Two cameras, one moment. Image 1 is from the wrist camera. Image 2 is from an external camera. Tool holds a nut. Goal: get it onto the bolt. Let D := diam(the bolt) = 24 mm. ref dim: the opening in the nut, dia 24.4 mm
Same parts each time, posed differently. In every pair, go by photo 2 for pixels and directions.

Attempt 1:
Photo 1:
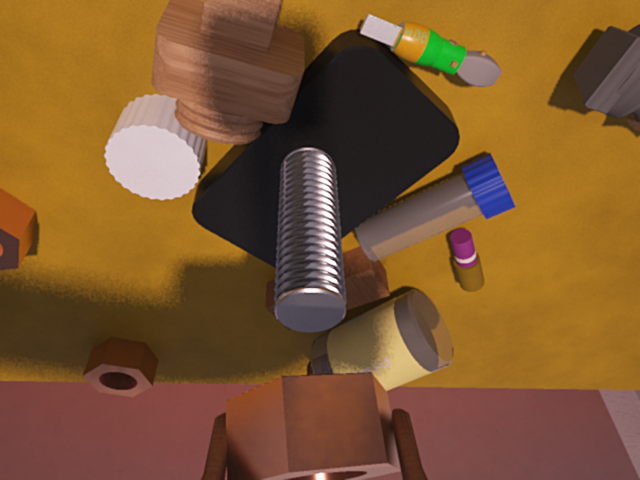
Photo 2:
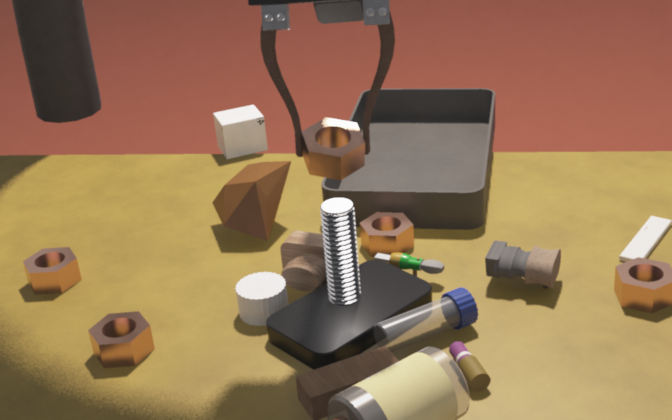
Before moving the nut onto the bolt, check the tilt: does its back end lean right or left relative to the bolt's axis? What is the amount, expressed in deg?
right, 3°

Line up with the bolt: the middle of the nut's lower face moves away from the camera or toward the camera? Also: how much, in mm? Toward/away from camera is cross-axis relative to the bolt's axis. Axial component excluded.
toward, 6.1 mm

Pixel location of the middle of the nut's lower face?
(333, 160)

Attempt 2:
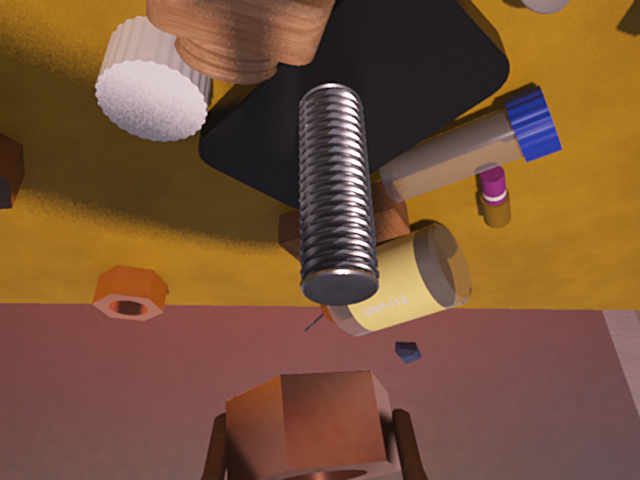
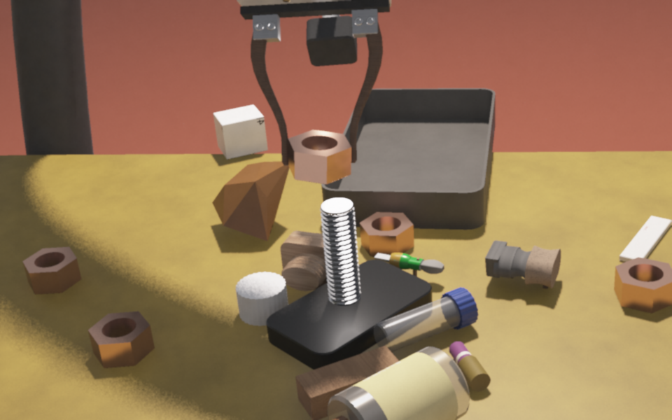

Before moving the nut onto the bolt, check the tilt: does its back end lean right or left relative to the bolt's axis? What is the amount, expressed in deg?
right, 5°

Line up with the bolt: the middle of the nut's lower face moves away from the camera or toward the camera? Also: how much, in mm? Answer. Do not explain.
away, 2.5 mm

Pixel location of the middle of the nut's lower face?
(319, 170)
